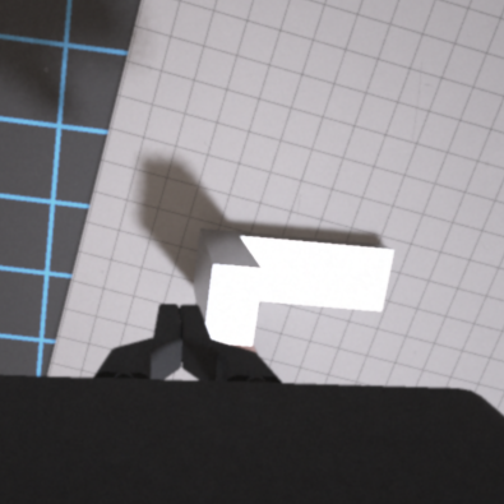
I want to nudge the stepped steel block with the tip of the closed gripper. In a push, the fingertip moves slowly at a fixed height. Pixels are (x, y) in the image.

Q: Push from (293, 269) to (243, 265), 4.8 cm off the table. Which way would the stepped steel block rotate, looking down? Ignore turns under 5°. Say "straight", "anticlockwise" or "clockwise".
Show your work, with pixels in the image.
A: In the image, it goes mostly left.
The center of mass is at (260, 275). Projected to the push's height, it's at (272, 295).
The push's line passes above the center of mass.
Pushing left, above the center of mass, turns it counterclockwise.
Answer: anticlockwise
